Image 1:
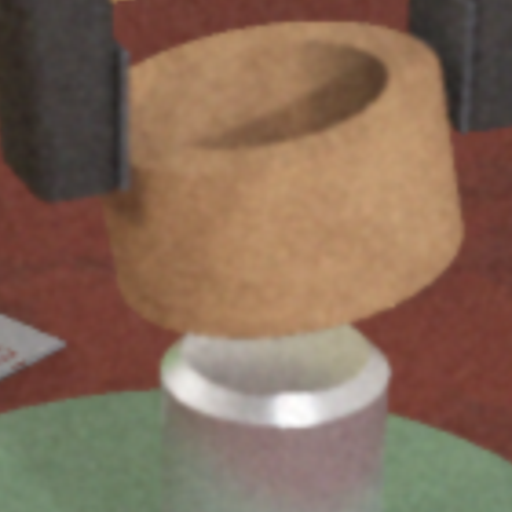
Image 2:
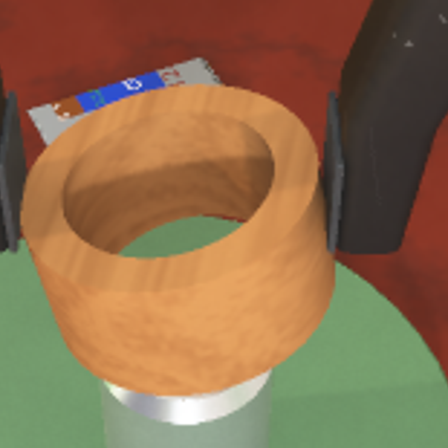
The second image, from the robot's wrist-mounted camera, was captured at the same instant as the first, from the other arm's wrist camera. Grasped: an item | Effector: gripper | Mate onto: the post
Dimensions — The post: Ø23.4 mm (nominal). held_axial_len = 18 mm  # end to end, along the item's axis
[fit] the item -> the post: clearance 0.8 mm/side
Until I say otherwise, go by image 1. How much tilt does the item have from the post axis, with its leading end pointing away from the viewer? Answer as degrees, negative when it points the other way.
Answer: +1
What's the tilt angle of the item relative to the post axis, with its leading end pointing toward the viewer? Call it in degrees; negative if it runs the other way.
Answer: -1
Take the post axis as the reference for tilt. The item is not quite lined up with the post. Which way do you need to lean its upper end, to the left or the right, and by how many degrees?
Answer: To the right, 10°
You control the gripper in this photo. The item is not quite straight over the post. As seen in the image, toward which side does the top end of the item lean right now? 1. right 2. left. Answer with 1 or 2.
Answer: 2
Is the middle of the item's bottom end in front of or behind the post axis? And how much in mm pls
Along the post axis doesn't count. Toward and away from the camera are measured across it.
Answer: behind, 1 mm
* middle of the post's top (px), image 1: x=276, y=351
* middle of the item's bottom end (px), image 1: x=291, y=253
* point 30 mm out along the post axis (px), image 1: x=283, y=80
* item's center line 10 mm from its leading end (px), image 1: x=275, y=164
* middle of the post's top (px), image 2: x=185, y=339
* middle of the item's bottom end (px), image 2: x=195, y=285
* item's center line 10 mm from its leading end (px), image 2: x=180, y=228
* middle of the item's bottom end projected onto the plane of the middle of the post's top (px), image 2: x=196, y=339
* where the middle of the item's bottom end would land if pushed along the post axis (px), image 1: x=288, y=348
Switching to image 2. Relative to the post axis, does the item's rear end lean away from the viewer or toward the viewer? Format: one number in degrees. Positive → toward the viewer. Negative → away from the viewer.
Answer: -4
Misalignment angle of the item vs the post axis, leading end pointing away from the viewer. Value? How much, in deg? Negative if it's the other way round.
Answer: -4
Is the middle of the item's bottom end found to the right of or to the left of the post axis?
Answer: right
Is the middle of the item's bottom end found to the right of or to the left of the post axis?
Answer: right
